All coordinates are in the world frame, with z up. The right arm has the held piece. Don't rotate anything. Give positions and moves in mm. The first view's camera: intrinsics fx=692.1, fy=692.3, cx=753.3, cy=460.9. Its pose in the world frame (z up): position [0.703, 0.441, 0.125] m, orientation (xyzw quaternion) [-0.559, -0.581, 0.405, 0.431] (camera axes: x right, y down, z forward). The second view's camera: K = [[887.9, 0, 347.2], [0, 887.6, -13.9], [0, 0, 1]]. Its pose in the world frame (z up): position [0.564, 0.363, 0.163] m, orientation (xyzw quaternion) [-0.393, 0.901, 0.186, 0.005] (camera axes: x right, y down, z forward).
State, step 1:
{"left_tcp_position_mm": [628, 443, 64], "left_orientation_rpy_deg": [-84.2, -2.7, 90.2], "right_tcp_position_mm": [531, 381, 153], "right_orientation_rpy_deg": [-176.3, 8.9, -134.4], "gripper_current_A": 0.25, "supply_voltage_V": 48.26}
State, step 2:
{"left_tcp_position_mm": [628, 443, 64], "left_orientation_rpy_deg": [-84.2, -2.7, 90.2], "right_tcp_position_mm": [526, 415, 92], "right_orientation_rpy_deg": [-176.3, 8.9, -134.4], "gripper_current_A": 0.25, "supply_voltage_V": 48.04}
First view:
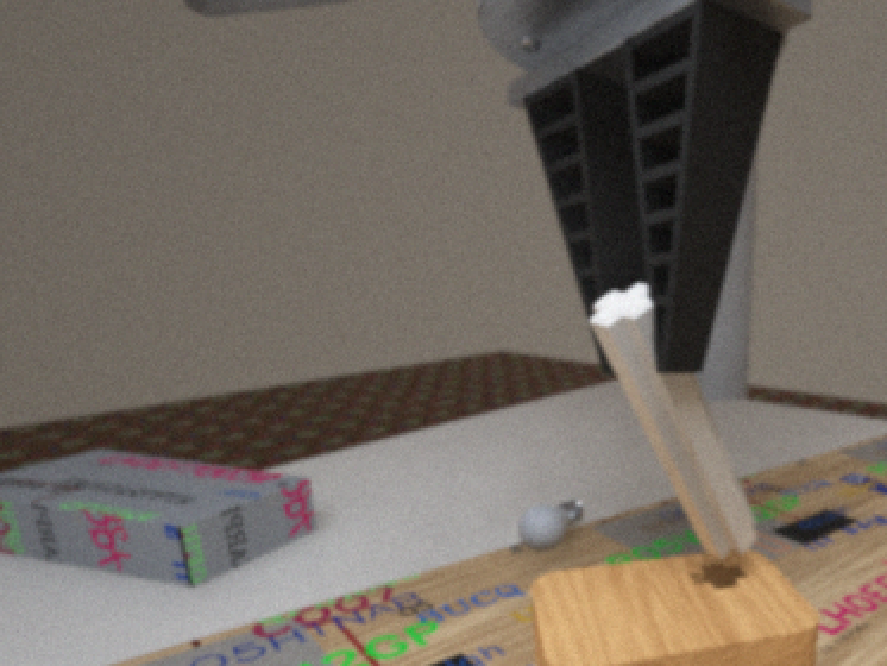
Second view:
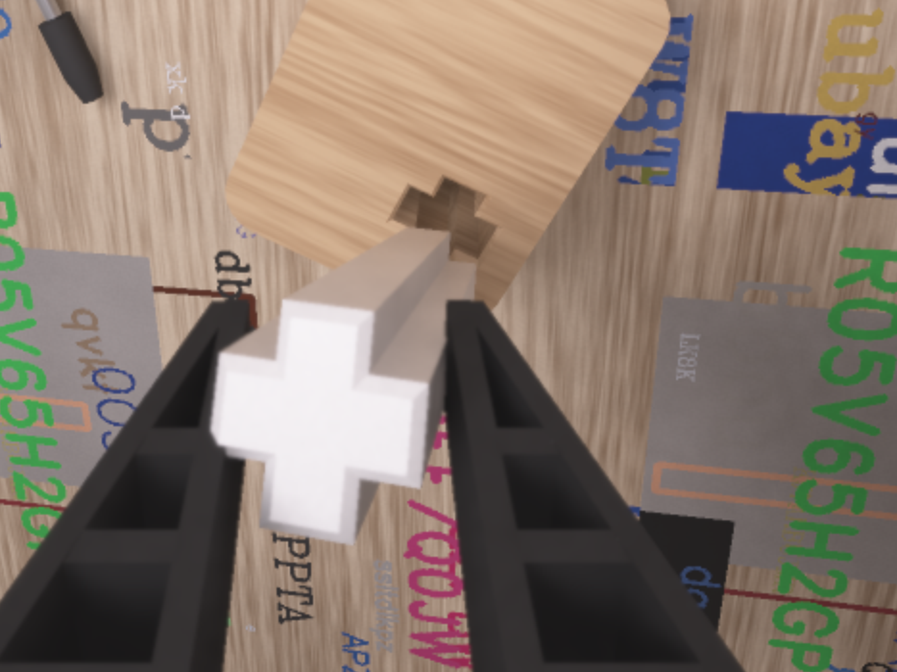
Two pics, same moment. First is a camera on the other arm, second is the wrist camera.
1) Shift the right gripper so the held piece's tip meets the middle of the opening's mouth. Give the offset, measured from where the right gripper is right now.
[0, -4, -13]
